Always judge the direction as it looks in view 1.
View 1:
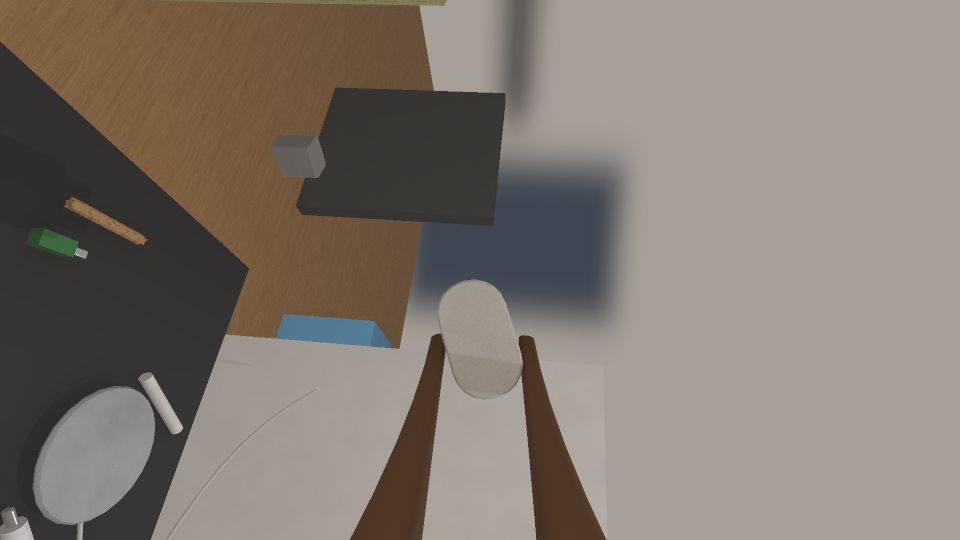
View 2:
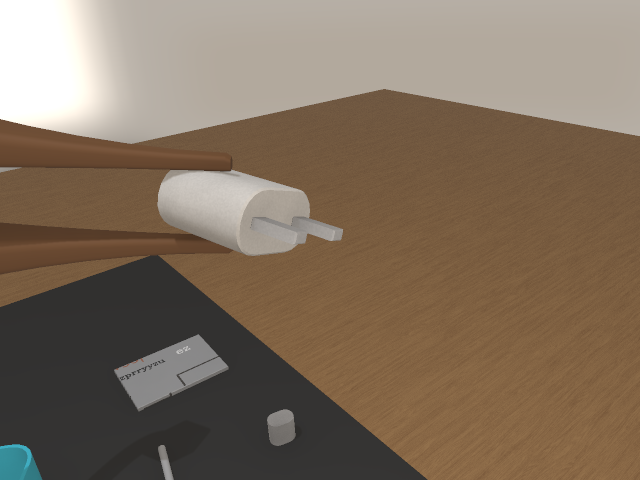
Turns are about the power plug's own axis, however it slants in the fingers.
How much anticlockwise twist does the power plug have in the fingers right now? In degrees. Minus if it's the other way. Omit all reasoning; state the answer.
18
